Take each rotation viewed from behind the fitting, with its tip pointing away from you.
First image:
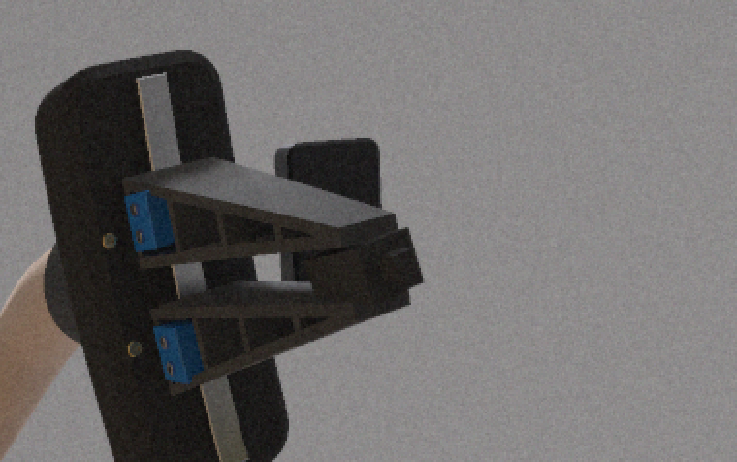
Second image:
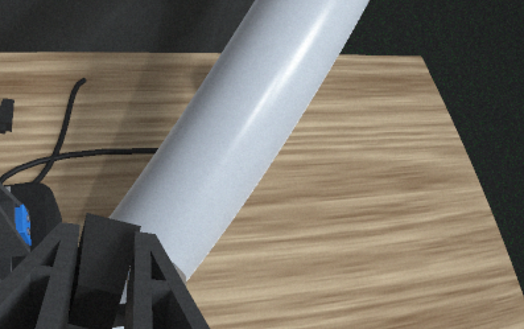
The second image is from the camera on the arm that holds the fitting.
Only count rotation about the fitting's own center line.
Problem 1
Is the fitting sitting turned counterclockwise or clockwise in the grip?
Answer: clockwise

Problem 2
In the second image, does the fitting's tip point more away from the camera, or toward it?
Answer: away
